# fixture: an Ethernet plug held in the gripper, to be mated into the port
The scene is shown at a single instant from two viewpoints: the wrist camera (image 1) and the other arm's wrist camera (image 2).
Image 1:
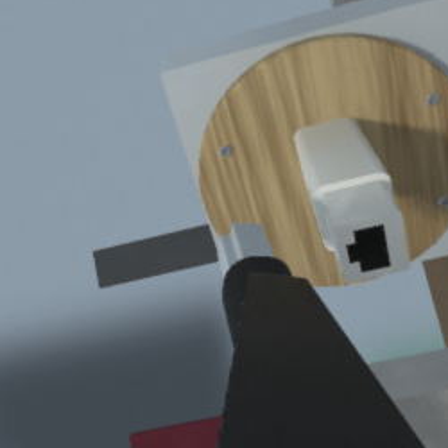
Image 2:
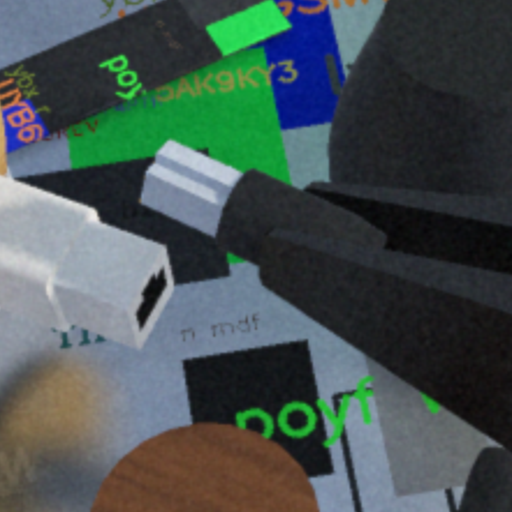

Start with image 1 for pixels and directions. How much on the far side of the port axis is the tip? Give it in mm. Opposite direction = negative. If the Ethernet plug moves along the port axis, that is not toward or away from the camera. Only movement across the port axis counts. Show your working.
Image 1: tip at (242, 245), port at (372, 248)
Image 2: tip at (156, 171), port at (151, 298)
Let g be the gap along the axis, d the offset away from image 1's camera, and s the offset to the right in image 1
s ≈ -28.2 mm
In image 1 it looks -11.1 mm out along the axis: 0.6 g + 0.79 d + 0.14 s = -11.1
In image 2 it looks -6.5 mm out along the axis: 0.94 g - 0.15 d + 0.31 s = -6.5
Solving: g = 0.8 mm, d = -9.7 mm
Answer: -9.7

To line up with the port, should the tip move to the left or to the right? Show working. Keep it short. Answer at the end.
Tip at (242, 245), port at (372, 248)
Gap along the axis ≈ 0.8 mm
Pushed straight in, it lands at (242, 243)
Its miss has a component of 124.2 px to the left
Scale that way ≈ 4.41 px/mm
Offset = 124.2 / 4.41 = 28.2 mm
Answer: right

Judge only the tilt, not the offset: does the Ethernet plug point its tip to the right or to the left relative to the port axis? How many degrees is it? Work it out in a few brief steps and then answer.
Tip at (242, 245)
10 mm back along its center line: (251, 270)
If it were straight, that would be at (244, 271)
The difference has a component of 6.5 px to the right
At about 4.71 px/mm, that's 6.5 / 4.71 = 1.4 mm
Its rear end leans asin(1.4 / 10) = 8° that way, so its tip points to the left
Answer: left, 8°

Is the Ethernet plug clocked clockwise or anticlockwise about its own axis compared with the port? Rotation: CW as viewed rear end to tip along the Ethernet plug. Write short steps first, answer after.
Across its tip, its midline runs from (223, 244) to (261, 245)
Matched to the port, that would run from (224, 250) to (261, 239)
So it's rolled about 23° clockwise
Answer: clockwise

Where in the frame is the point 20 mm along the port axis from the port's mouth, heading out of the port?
(397, 306)

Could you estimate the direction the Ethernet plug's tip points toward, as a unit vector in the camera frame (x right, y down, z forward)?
[-0.14, -0.41, 0.90]

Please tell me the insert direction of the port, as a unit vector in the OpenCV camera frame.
[0.00, -0.43, 0.90]

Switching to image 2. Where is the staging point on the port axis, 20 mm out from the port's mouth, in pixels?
(245, 333)

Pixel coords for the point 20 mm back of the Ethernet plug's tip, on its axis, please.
(258, 218)

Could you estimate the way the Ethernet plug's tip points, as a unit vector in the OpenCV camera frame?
[-0.90, -0.43, 0.05]

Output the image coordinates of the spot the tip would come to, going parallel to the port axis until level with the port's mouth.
(153, 170)
